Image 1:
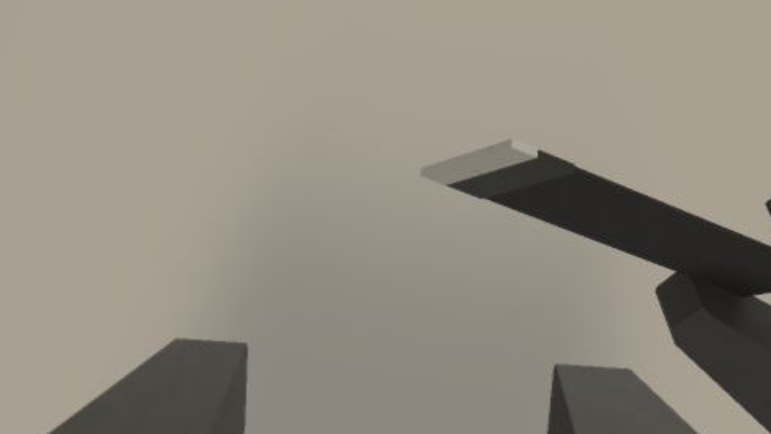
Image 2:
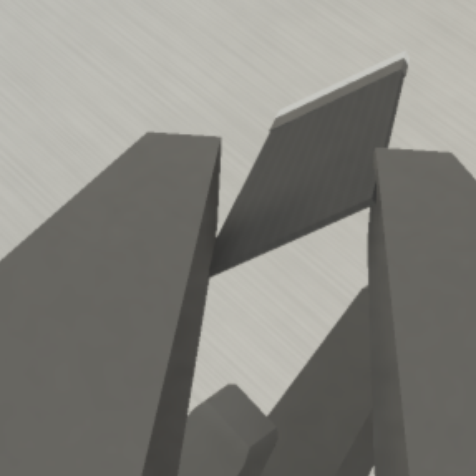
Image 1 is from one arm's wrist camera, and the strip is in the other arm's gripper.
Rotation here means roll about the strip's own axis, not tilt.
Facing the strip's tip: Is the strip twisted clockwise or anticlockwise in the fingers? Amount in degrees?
31° clockwise
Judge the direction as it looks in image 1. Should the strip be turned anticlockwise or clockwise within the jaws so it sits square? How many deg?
31° anticlockwise
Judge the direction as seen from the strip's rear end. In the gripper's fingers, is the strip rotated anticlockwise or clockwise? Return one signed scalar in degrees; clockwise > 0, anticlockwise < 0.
-31
